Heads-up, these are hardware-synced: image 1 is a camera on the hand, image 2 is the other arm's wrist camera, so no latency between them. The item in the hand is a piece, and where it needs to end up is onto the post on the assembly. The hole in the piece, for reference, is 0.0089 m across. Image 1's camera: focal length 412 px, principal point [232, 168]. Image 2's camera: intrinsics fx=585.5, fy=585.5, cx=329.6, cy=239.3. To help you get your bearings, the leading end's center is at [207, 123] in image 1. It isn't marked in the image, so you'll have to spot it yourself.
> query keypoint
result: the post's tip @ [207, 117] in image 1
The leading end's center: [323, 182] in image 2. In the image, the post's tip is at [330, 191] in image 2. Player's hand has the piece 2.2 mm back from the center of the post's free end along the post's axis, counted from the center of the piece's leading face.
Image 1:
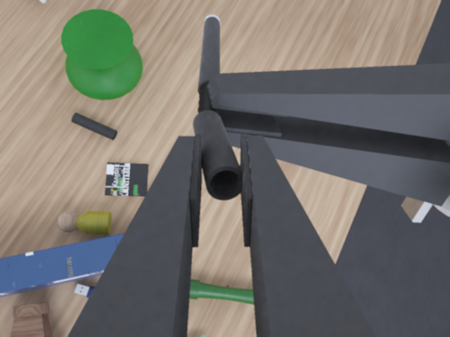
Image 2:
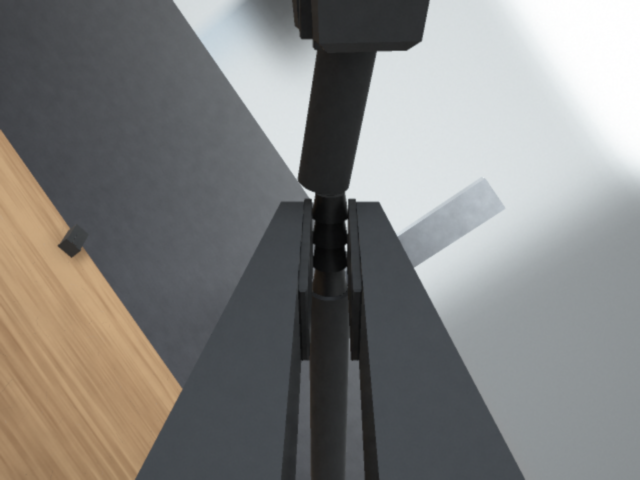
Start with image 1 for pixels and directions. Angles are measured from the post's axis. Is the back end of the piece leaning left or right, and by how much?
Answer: Right, 7°
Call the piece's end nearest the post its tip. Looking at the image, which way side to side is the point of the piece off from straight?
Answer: Left
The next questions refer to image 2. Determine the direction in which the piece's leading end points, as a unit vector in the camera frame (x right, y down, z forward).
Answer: [-0.16, 0.83, 0.53]
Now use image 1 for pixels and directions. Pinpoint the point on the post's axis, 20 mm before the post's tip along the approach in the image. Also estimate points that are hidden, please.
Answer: [206, 144]
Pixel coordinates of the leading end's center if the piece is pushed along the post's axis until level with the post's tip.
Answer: [207, 121]
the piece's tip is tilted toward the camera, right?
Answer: no
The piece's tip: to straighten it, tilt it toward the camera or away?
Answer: Toward, by 8°.
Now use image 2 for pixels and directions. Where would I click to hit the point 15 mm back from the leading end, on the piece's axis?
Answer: [334, 118]
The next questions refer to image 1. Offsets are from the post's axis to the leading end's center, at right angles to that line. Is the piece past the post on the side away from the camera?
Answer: Yes
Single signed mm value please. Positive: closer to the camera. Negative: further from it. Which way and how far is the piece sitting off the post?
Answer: -1.6
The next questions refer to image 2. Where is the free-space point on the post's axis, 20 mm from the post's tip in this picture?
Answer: [331, 101]
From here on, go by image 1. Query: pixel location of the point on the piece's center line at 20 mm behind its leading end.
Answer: [213, 144]
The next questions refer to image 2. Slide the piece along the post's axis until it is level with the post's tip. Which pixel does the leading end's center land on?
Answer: [323, 192]
